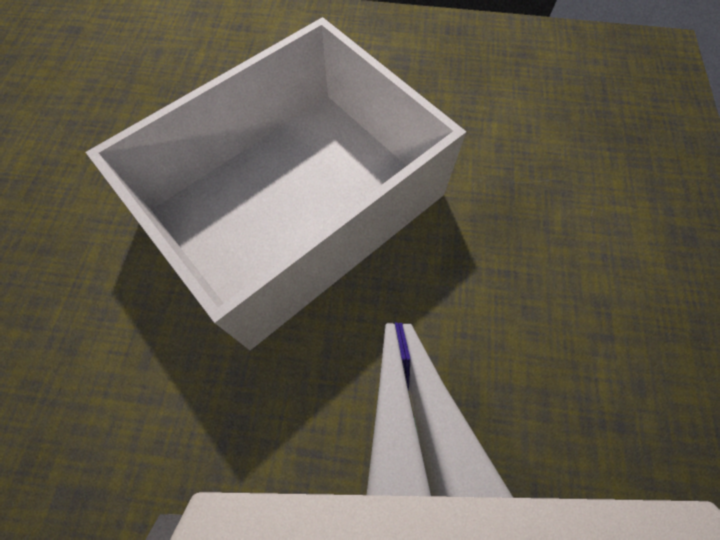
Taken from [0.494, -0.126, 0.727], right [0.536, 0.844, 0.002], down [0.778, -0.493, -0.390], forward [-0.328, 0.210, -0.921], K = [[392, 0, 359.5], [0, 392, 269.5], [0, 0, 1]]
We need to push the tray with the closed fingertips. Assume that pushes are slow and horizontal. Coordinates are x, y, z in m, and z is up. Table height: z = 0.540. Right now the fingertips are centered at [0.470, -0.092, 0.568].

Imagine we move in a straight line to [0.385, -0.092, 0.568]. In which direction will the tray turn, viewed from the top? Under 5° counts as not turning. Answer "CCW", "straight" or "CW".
straight
